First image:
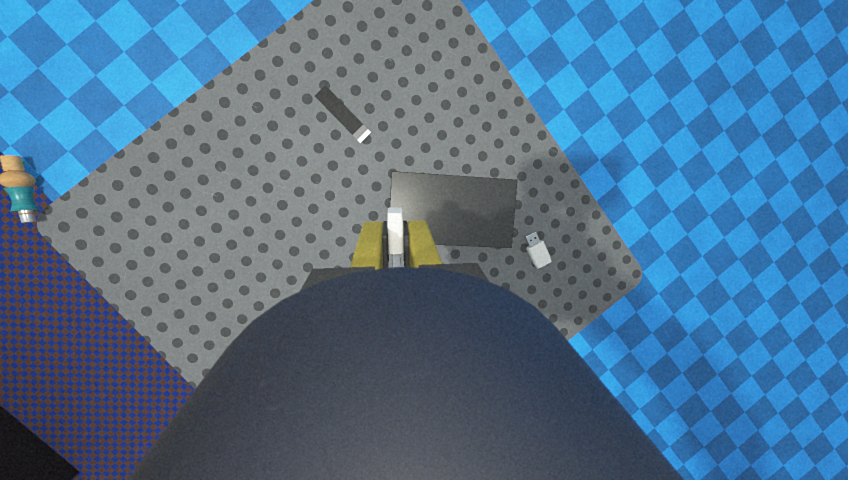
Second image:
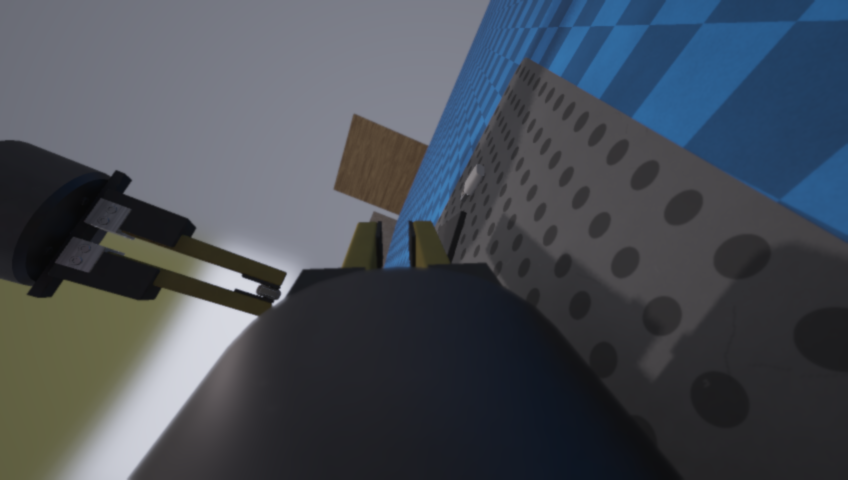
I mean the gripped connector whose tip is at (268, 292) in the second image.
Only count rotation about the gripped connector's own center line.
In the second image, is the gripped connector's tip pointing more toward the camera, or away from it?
toward
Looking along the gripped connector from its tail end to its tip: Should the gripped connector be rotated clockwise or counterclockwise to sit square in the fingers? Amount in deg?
clockwise, 1 deg
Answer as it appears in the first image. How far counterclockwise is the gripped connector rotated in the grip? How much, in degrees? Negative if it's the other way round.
1
